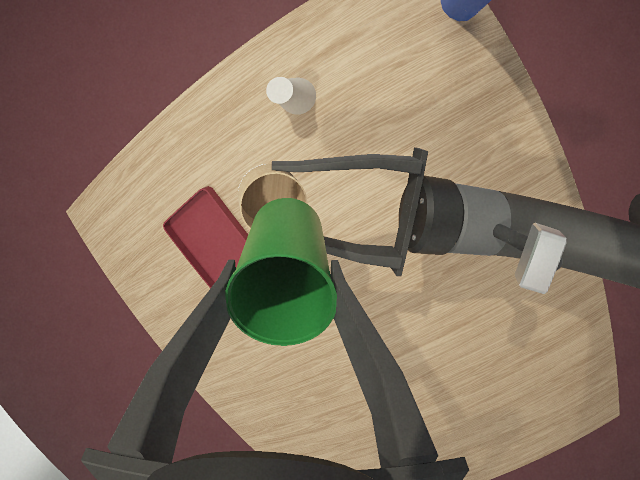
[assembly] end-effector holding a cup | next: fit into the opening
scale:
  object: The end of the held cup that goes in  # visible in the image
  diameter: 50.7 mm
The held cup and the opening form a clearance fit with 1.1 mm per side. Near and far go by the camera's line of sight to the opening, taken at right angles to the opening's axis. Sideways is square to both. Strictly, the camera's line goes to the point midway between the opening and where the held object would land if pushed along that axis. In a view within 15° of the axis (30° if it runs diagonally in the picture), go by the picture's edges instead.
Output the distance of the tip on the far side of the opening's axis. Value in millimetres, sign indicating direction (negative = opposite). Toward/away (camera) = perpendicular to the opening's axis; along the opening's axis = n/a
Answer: 9.8
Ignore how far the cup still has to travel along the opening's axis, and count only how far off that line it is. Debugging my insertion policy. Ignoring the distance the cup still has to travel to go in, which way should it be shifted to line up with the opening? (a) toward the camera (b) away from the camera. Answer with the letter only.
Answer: a
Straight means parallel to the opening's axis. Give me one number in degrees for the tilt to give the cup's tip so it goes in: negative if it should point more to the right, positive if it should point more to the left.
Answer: +12.2°
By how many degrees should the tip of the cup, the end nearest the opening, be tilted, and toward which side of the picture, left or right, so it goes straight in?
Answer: 12.2° to the left
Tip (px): (287, 230)
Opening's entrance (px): (273, 205)
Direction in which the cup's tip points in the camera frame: [-0.04, -0.44, 0.90]
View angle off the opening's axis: 18.4 degrees
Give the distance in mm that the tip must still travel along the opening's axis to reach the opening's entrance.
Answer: Can't tell exactly from this far: probably 14 to 44 mm. A closer look would help.
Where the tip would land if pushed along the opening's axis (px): (279, 215)
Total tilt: 12.3 degrees
